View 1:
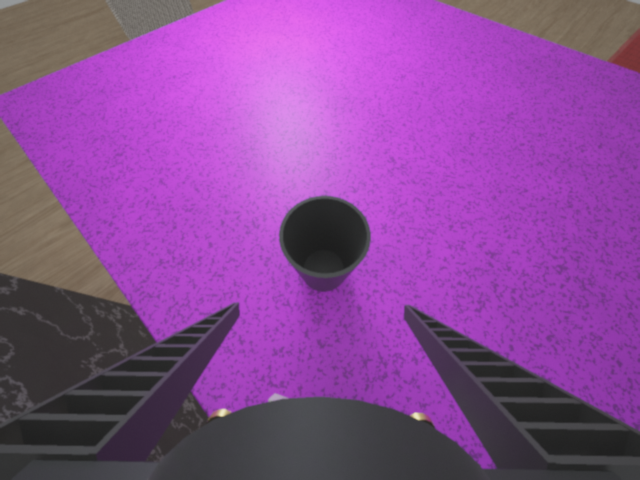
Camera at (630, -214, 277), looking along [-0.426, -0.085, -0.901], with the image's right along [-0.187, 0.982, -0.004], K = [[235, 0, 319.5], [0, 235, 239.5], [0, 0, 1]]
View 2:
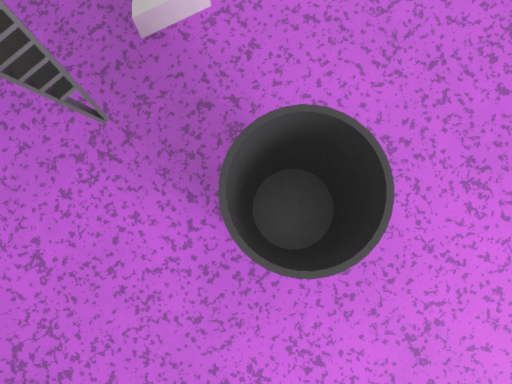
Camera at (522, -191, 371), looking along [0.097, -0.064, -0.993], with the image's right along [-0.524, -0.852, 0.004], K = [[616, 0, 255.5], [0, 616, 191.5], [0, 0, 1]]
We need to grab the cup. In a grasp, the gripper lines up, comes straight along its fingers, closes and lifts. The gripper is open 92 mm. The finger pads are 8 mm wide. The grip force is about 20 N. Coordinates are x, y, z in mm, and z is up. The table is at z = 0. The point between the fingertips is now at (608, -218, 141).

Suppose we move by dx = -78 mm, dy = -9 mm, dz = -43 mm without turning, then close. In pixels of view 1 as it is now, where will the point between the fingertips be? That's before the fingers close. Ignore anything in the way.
(327, 225)

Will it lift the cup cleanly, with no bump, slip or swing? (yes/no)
yes

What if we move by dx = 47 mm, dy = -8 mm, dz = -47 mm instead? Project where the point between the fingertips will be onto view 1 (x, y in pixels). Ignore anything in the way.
(295, 392)

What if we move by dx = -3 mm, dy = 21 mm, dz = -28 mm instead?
(352, 318)

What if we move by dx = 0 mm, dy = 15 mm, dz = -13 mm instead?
(345, 318)

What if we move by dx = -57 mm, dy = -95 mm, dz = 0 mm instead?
(202, 201)
